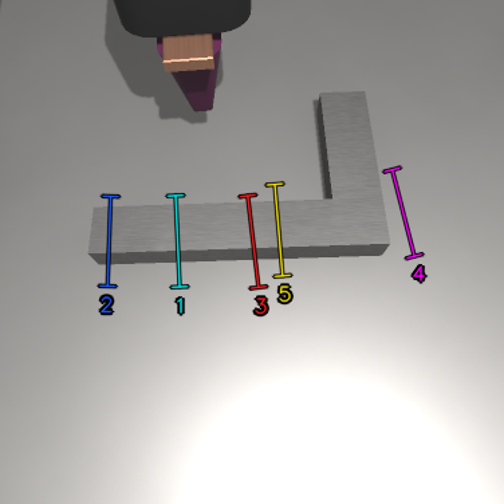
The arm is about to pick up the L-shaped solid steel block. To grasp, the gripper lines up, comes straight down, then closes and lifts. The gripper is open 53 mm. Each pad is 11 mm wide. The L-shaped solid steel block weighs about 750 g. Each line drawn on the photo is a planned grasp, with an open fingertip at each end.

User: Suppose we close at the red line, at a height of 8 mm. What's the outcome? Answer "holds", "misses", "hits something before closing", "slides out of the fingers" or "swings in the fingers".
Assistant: holds
